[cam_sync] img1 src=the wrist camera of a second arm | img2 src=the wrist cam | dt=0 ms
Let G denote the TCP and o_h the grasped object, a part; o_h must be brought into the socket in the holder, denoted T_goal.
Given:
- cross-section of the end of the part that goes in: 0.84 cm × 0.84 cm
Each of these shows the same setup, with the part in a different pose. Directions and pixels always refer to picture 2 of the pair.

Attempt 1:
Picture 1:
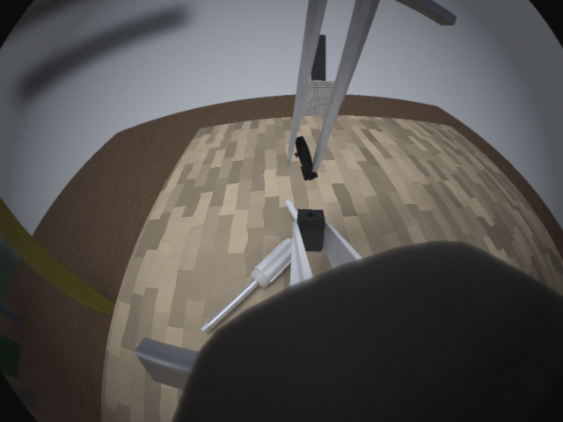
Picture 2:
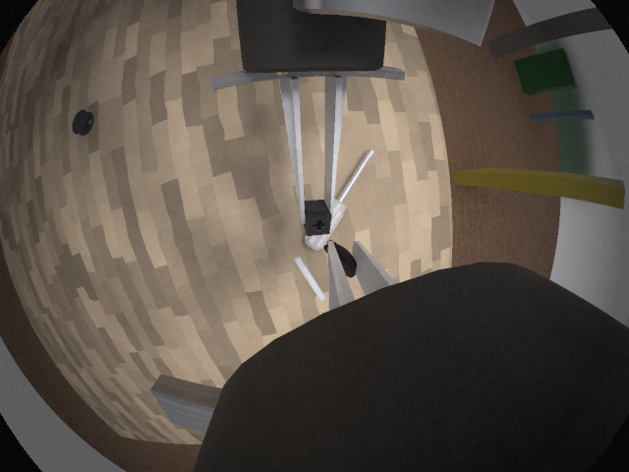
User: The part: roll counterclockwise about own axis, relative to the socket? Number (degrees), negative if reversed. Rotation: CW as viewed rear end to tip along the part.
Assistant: 3

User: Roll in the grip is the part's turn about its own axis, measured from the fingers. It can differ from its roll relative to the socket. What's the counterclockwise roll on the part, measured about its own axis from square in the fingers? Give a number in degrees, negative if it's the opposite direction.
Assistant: 0

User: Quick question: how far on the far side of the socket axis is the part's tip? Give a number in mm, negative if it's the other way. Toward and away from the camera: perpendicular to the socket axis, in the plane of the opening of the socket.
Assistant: -1.2

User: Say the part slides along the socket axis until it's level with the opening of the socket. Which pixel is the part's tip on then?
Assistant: (320, 223)

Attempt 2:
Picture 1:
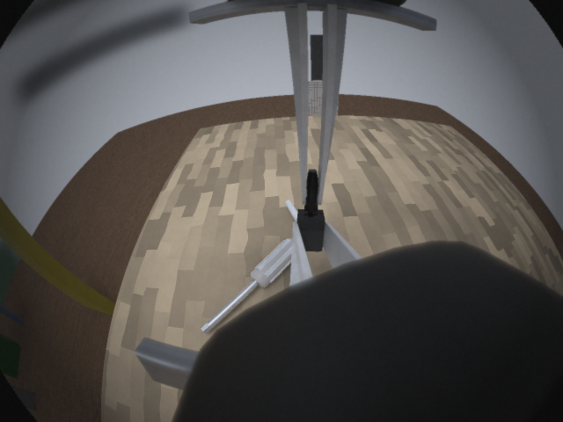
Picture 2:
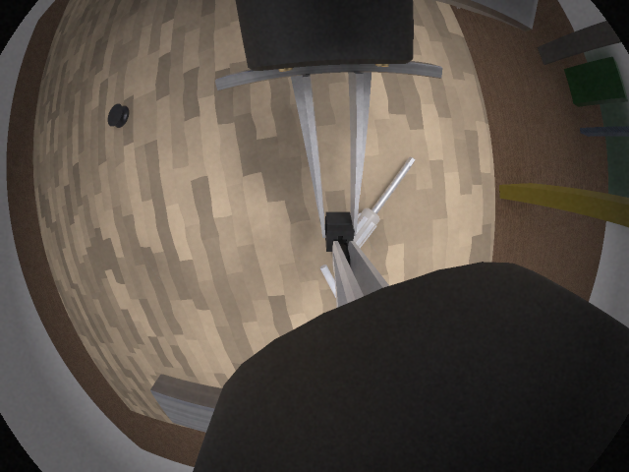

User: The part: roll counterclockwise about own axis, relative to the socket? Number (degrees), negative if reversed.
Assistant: 0

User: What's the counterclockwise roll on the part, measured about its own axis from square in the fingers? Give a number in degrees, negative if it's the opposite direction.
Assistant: 0

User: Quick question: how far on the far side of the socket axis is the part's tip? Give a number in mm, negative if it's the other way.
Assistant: 0.0

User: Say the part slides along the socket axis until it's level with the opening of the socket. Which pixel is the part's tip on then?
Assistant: (340, 241)
